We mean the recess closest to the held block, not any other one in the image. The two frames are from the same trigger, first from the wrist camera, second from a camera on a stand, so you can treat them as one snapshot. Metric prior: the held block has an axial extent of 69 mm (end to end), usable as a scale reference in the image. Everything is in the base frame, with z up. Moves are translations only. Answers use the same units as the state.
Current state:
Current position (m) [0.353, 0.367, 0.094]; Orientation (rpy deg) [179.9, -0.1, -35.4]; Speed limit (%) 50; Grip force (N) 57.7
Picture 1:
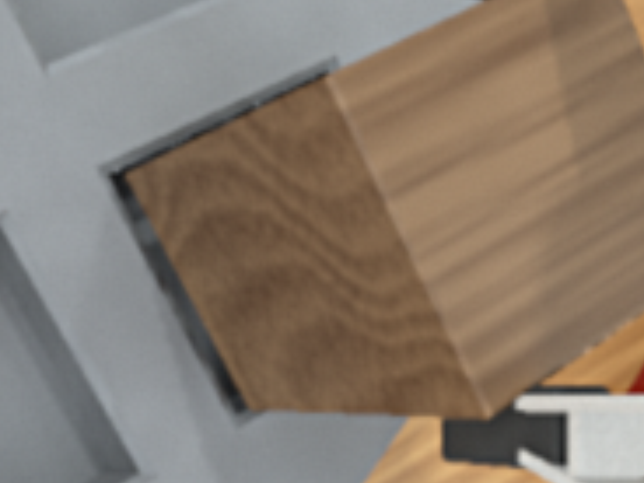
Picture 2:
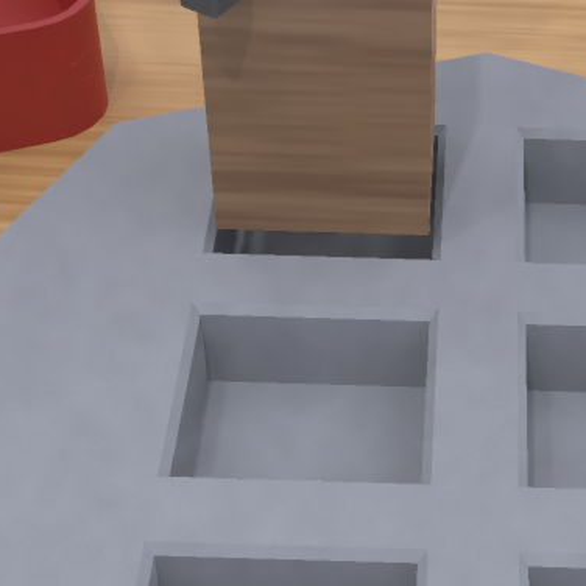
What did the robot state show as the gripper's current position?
[0.353, 0.367, 0.094]

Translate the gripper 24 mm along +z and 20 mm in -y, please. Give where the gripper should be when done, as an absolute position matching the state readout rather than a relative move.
[0.353, 0.347, 0.118]
